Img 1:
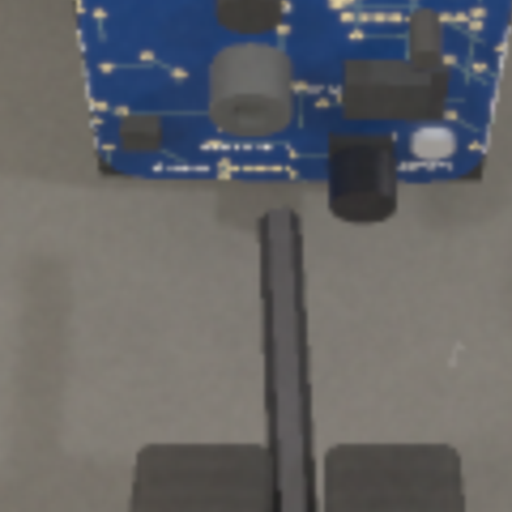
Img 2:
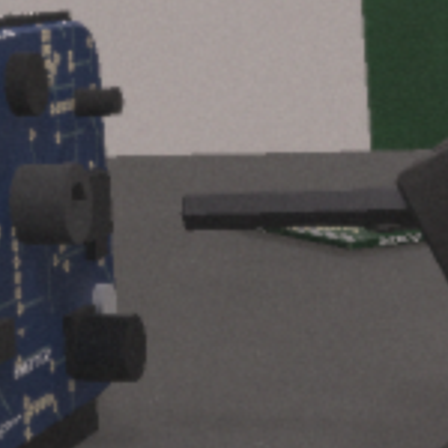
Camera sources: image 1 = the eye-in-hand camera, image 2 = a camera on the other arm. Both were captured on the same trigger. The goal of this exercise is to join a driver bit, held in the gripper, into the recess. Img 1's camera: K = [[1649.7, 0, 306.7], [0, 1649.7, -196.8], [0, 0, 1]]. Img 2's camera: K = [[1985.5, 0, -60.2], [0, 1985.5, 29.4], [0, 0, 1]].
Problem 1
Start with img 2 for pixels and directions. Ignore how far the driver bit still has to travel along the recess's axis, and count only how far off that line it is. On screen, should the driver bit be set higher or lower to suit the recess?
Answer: higher
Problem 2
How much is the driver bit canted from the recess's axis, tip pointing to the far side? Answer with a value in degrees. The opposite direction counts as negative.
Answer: -3
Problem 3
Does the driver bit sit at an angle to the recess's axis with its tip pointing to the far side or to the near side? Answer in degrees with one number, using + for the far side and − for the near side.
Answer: -3
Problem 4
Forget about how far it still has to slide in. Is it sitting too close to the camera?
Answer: No
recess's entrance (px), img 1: x=250, y=115
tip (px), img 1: x=279, y=216
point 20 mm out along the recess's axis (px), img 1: x=244, y=288
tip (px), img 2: x=185, y=211
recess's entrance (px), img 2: x=78, y=203
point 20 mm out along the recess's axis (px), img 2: x=255, y=200
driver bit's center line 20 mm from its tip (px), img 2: x=370, y=206
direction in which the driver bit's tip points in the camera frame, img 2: [-0.93, 0.06, 0.36]
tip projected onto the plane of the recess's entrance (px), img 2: x=89, y=213
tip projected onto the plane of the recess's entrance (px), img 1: x=281, y=123
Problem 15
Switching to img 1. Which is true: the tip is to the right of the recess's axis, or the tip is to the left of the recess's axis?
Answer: right
